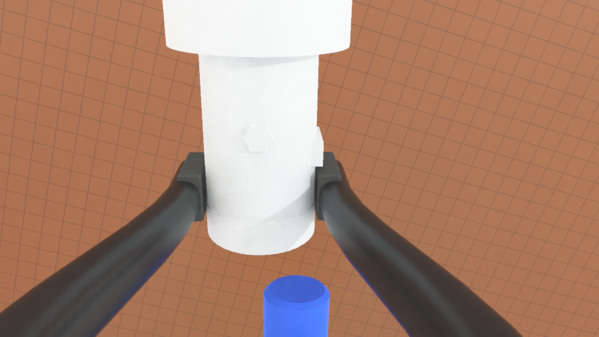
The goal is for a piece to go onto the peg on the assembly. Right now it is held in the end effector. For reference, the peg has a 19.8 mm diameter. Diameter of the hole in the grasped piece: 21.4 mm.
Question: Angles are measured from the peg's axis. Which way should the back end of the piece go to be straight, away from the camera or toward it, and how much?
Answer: Away from the camera, 6.6 degrees.
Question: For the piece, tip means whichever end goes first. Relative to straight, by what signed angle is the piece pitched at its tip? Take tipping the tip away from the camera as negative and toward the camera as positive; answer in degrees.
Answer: -6.6°
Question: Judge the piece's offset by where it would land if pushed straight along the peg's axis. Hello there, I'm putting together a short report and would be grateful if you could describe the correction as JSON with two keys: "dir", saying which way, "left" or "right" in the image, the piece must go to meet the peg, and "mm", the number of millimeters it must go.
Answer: {"dir": "right", "mm": 10.4}
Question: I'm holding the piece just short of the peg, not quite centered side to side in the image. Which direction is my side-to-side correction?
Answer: Rightward.
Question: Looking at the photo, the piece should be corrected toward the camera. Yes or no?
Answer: No
